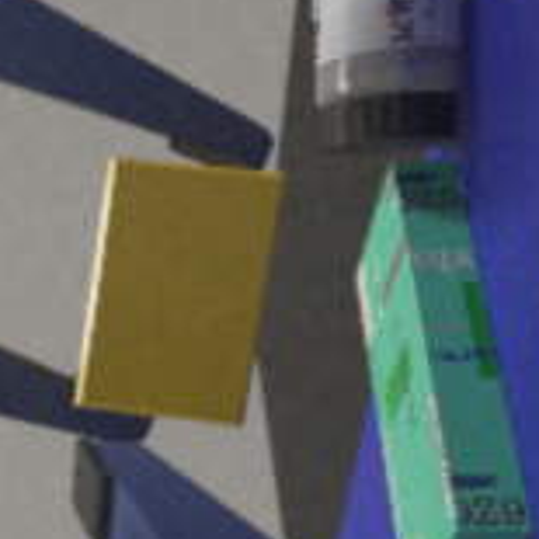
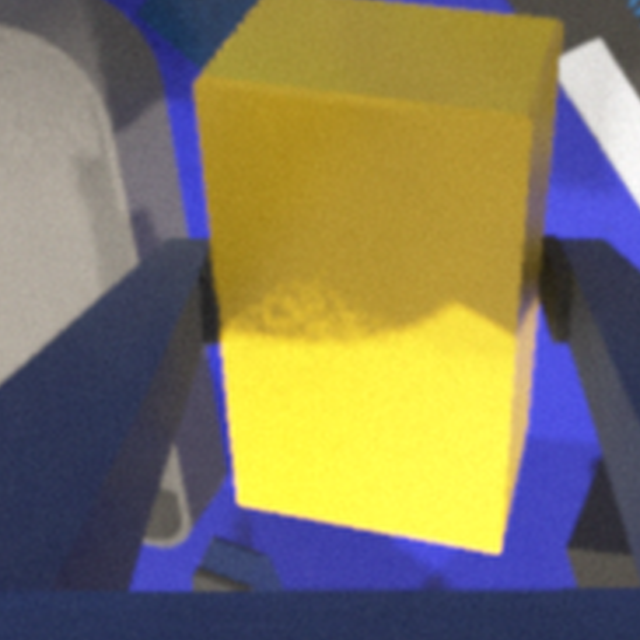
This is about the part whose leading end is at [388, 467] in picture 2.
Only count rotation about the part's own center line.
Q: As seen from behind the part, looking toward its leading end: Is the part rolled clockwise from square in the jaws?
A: yes

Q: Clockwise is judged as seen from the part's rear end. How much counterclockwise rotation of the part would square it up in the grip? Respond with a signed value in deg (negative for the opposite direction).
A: 14

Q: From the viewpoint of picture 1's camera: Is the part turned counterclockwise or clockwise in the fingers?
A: counterclockwise
